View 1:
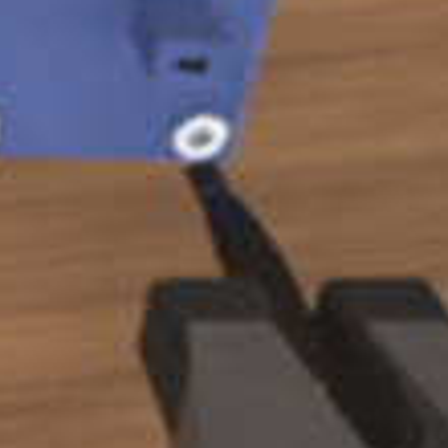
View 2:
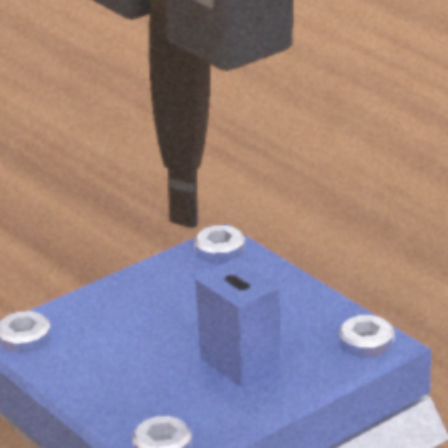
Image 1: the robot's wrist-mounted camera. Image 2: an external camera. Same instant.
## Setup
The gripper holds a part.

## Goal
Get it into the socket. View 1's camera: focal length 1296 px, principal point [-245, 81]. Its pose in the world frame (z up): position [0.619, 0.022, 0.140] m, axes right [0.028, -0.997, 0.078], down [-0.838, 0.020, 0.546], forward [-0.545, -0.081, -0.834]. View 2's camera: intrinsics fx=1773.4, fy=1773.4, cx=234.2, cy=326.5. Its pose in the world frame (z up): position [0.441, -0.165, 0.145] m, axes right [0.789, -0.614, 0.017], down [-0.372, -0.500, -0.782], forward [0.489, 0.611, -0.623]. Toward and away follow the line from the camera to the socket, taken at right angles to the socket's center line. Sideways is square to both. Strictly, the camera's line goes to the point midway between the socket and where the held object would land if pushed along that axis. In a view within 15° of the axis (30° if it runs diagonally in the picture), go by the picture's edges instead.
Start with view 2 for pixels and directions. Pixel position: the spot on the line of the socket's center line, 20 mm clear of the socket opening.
[229, 127]

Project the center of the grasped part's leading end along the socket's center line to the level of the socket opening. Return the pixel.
[188, 300]

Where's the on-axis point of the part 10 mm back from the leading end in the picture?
[181, 142]

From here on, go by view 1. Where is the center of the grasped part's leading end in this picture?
[199, 166]

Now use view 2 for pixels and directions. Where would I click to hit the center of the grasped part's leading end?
[183, 222]

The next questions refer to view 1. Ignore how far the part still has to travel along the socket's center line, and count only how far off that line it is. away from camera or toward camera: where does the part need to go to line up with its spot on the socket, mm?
toward camera, 5.1 mm

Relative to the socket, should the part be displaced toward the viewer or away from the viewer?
Toward the viewer

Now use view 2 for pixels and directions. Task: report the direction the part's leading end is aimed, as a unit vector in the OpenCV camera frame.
[0.00, 0.83, 0.56]

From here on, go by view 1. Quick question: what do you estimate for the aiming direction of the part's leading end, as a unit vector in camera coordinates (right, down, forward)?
[-0.01, -0.52, 0.85]

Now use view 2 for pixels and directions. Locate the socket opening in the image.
[236, 282]

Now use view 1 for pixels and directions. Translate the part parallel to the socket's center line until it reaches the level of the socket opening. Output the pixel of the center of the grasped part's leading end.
[175, 112]

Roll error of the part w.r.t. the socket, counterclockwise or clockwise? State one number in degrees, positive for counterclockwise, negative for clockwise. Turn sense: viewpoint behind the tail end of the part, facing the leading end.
22

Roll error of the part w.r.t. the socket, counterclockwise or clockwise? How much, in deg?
22 degrees counterclockwise

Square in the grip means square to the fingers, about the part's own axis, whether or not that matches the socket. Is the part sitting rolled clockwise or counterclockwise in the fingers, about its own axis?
Counterclockwise

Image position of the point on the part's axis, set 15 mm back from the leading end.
[245, 254]

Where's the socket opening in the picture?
[192, 65]

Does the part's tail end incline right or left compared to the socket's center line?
Right

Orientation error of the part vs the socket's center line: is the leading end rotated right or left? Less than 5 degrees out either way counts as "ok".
ok
